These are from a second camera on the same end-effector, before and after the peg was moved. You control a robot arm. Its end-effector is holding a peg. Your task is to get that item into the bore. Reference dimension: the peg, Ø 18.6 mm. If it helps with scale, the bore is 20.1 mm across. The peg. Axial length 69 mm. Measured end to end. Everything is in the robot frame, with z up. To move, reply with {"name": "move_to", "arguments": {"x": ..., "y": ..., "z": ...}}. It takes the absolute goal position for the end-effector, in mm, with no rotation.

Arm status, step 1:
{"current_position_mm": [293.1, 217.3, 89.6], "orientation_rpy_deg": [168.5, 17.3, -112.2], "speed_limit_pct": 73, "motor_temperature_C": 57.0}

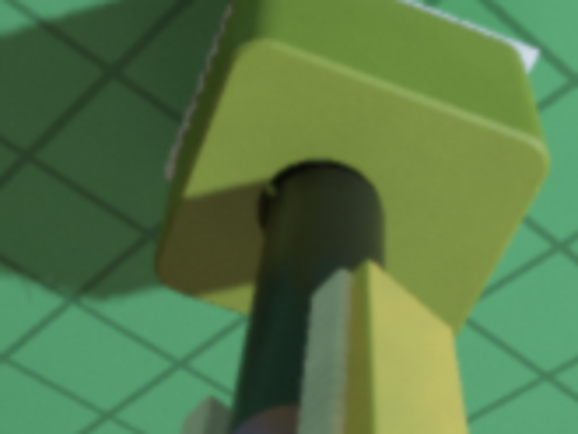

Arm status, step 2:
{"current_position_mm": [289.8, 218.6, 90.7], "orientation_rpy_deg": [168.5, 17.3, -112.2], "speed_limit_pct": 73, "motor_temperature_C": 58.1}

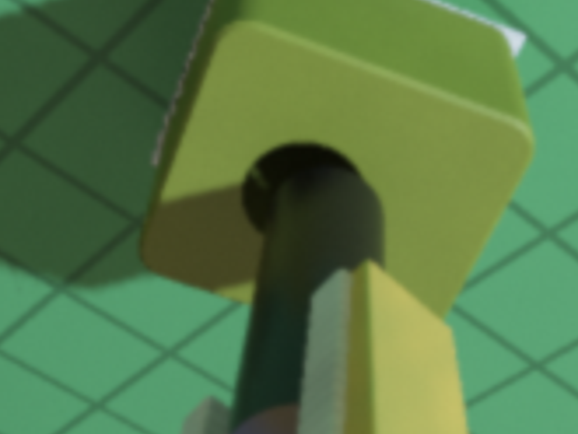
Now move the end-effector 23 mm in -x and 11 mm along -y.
{"name": "move_to", "arguments": {"x": 266.8, "y": 207.6, "z": 90.7}}
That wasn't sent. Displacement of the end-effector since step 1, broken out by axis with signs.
[-3.3, 1.3, 1.1]
